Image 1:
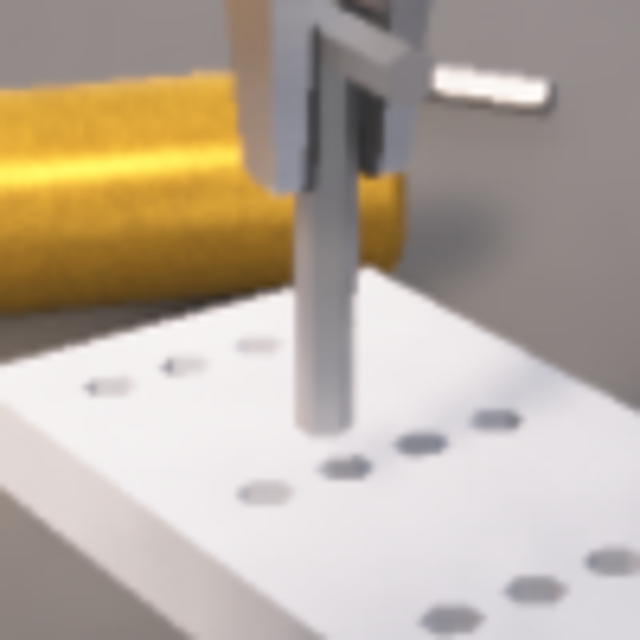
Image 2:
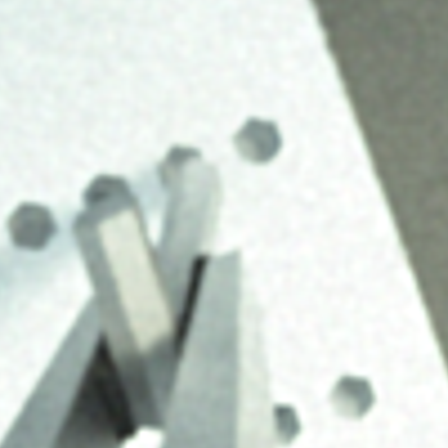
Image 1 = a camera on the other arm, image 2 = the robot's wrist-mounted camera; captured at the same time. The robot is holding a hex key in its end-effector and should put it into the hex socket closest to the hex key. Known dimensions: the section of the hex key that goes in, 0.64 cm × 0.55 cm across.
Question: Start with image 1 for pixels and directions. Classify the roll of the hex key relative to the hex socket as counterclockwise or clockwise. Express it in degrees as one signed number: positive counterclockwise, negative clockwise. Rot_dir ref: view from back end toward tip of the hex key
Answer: -2

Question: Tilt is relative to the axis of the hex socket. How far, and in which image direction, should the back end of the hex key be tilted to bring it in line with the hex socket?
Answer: 3° to the left

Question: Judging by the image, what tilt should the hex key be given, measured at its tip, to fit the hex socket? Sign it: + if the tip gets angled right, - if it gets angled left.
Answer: 3°

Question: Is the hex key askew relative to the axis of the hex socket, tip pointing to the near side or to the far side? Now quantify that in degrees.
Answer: Far side, 1 degree

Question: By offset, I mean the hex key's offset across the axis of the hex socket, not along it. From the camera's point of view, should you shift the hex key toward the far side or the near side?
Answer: The far side

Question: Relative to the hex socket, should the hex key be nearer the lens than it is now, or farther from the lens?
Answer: Farther
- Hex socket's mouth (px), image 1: (345, 468)
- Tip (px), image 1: (323, 428)
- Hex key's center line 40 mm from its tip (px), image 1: (329, 68)
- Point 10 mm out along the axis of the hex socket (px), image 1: (342, 382)
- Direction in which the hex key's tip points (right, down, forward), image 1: [-0.04, 0.93, 0.36]
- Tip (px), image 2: (199, 181)
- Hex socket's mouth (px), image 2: (182, 169)
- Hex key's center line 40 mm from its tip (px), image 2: (163, 354)
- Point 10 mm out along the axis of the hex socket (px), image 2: (178, 205)
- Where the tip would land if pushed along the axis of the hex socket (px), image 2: (201, 163)
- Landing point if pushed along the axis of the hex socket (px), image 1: (325, 473)
